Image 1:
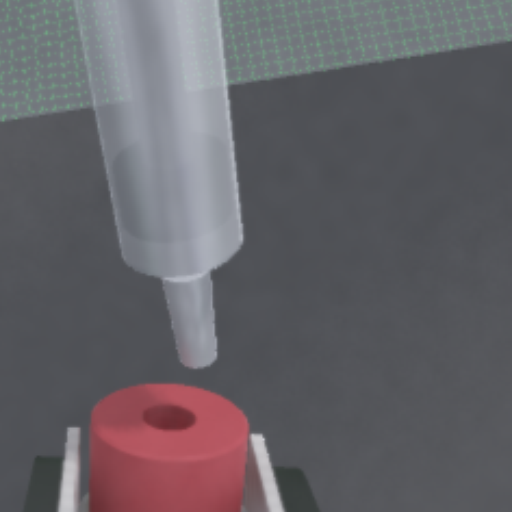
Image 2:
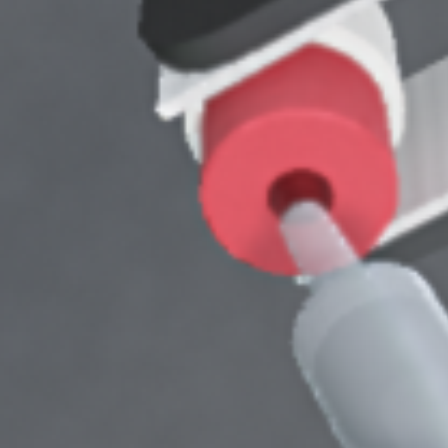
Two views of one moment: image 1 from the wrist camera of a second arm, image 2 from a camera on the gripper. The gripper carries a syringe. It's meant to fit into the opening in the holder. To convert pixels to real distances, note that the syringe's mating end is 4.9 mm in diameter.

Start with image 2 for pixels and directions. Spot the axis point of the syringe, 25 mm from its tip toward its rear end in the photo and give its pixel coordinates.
(412, 408)
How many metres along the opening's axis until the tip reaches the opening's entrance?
0.008 m
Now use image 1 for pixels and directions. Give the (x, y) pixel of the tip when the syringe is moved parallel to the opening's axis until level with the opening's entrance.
(193, 425)
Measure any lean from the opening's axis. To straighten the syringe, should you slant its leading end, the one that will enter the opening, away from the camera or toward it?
toward
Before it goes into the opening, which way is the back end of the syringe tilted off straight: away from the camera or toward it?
The back end is tilted 14° toward the camera.
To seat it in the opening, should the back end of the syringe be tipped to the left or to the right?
right
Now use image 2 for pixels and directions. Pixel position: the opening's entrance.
(300, 197)
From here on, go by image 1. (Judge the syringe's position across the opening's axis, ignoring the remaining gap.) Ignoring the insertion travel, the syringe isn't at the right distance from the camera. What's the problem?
It's too close to the camera.
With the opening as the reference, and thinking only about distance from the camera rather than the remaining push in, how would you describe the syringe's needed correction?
Further from the camera
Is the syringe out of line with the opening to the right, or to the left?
right
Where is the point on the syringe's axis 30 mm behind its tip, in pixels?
(160, 99)
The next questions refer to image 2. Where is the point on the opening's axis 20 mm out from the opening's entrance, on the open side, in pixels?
(310, 334)
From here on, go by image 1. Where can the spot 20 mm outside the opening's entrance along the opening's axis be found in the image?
(178, 249)
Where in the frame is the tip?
(197, 356)
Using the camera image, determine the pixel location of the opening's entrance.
(169, 417)
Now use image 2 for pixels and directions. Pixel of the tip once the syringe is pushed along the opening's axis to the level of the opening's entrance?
(298, 168)
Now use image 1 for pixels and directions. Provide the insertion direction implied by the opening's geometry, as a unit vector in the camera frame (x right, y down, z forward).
[0.02, 0.92, 0.39]
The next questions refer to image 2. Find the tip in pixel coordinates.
(302, 222)
